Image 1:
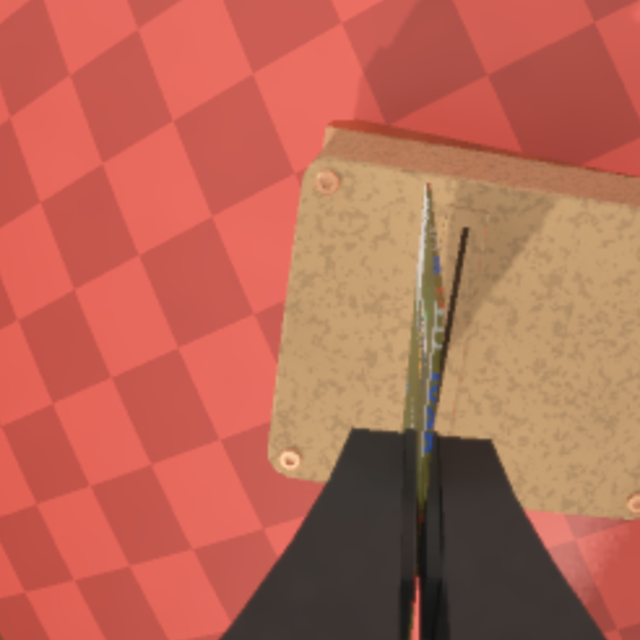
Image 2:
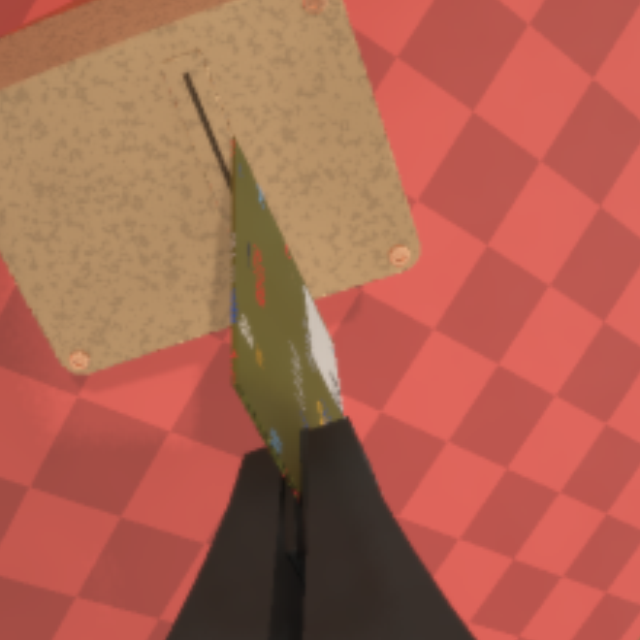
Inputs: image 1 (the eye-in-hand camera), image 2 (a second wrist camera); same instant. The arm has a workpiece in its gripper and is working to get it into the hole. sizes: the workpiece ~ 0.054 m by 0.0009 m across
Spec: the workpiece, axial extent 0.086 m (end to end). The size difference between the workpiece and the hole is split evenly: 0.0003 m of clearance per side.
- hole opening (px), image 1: (445, 348)
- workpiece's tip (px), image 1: (414, 316)
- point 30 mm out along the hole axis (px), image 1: (450, 399)
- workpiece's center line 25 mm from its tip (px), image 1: (415, 358)
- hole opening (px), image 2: (229, 181)
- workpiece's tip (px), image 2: (284, 244)
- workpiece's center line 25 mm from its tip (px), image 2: (290, 304)
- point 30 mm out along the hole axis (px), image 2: (229, 244)
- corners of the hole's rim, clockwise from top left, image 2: (183, 78), (189, 75), (271, 276), (265, 278)
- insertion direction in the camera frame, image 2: [-0.10, -0.62, 0.78]
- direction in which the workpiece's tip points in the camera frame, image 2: [-0.10, -0.62, 0.78]
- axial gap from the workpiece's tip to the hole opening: 16.1 mm
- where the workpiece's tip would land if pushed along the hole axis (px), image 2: (281, 210)
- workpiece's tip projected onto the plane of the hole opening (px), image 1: (414, 294)

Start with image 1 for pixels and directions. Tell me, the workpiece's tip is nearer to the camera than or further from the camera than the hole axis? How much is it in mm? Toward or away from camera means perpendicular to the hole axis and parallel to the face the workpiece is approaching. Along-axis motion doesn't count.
12.5 mm nearer

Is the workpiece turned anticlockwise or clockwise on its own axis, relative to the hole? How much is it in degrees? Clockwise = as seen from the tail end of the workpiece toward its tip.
4 degrees anticlockwise

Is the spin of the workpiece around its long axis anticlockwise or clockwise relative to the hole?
anticlockwise

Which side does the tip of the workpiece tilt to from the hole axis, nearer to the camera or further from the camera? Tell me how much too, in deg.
0 degrees

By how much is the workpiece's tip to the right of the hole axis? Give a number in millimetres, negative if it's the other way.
-5.8

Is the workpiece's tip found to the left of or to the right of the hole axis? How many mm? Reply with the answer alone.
5.8 mm left
